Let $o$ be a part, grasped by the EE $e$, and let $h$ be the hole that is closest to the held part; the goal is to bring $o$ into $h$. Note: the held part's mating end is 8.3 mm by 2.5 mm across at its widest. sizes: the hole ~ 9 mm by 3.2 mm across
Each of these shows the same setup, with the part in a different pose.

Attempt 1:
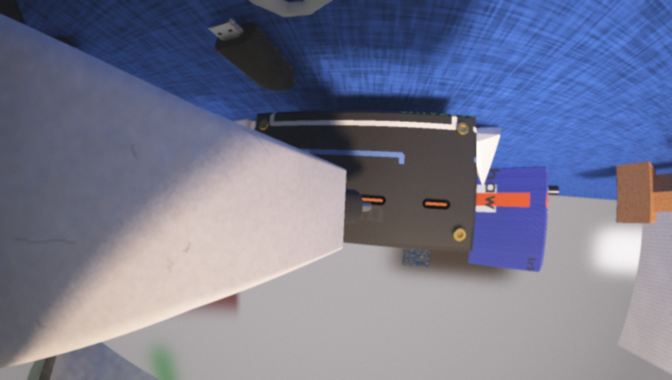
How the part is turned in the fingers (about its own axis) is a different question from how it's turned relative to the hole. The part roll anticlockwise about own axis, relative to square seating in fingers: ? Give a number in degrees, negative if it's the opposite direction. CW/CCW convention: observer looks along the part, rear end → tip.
0
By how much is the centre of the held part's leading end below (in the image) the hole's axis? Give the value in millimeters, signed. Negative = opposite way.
+2.0
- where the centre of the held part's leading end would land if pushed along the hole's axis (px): [365, 206]
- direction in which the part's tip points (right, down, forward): [0.70, 0.08, 0.71]
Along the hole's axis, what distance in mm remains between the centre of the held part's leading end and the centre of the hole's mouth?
Hard to tell when looking along the axis: probably 6 to 17 mm. A look from the side would help.

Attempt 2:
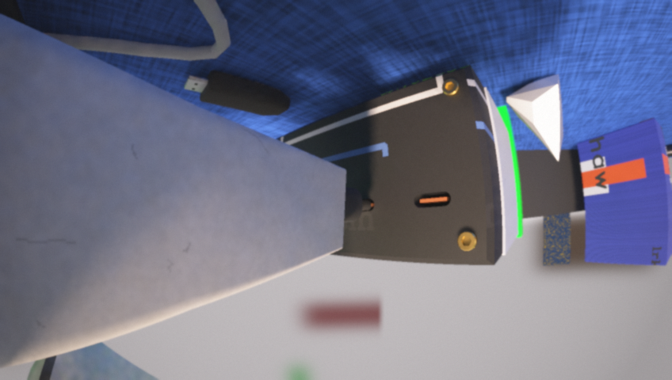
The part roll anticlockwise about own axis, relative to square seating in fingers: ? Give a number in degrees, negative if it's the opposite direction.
+6
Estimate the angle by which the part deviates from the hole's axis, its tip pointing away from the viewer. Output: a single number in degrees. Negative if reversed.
0
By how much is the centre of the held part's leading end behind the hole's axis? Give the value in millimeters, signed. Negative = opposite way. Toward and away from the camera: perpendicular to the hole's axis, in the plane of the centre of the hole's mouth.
+0.3
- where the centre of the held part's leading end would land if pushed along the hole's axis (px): [359, 205]
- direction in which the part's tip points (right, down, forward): [0.69, 0.08, 0.72]
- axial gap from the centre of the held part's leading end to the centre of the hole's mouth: 0.2 mm

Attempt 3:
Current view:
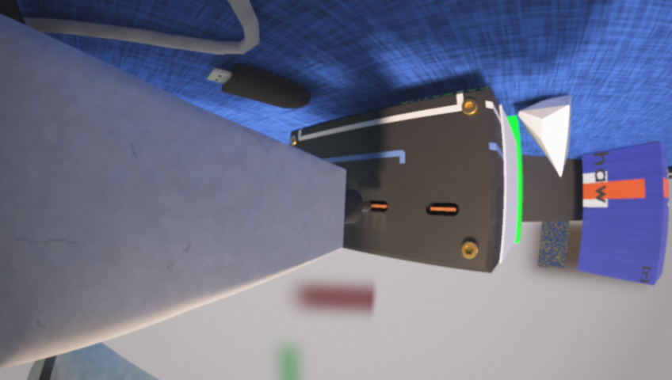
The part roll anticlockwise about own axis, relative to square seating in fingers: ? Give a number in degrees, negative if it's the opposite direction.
0
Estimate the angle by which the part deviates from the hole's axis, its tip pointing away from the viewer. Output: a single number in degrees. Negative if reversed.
0
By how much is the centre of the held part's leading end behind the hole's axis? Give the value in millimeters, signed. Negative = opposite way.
0.0
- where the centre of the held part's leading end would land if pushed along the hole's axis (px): [374, 206]
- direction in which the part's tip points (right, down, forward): [0.70, 0.08, 0.71]
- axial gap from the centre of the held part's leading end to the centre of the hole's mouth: 6.9 mm

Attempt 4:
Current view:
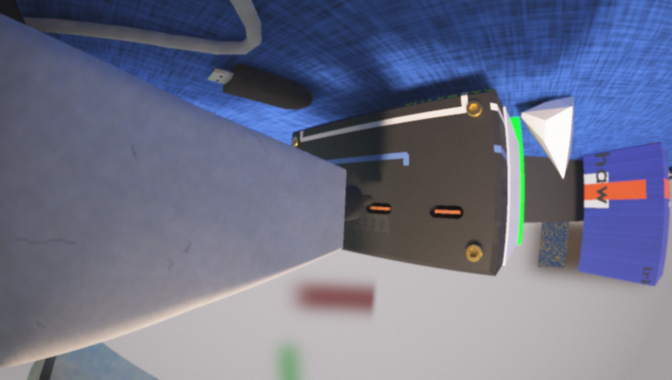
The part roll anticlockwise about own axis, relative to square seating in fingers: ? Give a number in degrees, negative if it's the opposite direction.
0
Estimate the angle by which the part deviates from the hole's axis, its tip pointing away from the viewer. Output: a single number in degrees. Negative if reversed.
-1
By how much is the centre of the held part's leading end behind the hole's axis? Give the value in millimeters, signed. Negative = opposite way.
+0.6
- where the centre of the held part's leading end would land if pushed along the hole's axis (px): [376, 199]
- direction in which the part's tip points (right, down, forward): [0.71, -0.03, 0.70]
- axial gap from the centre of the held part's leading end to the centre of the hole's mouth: 7.1 mm

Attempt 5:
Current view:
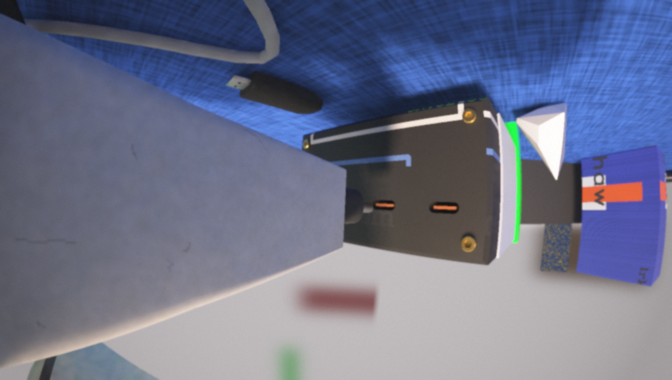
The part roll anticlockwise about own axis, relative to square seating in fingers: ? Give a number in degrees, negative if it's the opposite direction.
+5
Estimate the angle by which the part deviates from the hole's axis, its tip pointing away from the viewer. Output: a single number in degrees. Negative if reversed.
-1
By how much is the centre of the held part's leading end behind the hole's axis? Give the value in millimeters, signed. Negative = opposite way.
-3.0
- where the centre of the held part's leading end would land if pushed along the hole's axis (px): [390, 208]
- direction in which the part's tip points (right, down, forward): [0.71, 0.11, 0.69]
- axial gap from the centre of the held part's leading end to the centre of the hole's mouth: 14.1 mm
